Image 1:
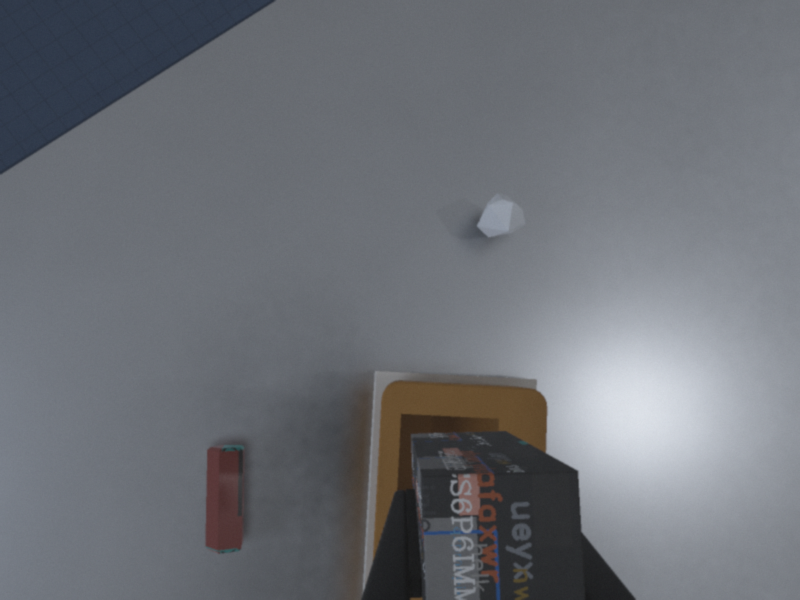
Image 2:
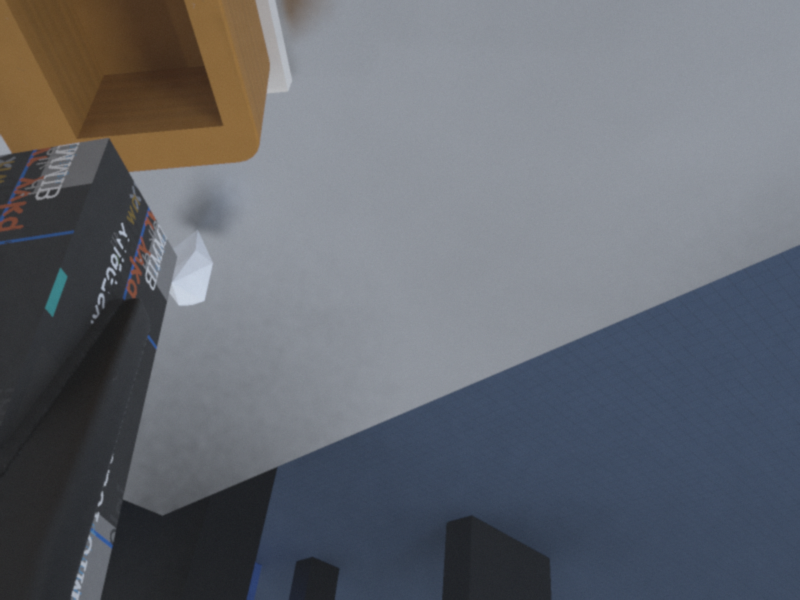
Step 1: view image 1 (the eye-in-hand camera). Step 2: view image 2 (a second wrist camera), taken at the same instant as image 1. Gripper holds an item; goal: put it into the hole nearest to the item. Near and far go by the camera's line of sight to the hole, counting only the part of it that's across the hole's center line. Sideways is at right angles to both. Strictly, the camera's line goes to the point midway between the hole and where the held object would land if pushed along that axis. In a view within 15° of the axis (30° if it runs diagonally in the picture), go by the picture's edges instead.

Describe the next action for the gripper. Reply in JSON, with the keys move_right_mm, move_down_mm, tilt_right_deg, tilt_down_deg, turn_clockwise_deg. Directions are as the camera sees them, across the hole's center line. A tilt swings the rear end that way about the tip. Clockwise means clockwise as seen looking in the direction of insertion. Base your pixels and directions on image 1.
{"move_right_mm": -0.1, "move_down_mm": 1.9, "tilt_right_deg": 0, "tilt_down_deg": 0, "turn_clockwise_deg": 5}
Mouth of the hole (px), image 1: [447, 466]
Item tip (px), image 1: [460, 480]
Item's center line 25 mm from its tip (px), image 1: [470, 498]
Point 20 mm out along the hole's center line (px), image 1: [453, 475]
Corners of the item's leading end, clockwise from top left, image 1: [411, 433], [505, 430], [510, 528], [414, 531]
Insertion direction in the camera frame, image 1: [-0.01, 0.10, 0.99]
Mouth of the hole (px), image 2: [122, 65]
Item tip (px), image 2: [71, 212]
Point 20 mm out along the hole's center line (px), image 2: [97, 125]
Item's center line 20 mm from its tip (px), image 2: [34, 308]
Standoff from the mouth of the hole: 40.9 mm
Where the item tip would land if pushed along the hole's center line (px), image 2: [125, 73]
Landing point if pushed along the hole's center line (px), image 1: [448, 460]
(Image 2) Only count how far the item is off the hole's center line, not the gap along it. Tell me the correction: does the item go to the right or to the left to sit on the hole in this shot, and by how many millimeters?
To the left, 1.2 millimeters
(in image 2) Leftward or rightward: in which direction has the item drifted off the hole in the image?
Rightward
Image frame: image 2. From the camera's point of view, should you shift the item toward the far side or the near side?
The near side
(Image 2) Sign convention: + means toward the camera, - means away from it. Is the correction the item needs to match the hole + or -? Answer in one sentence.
The correction is +.
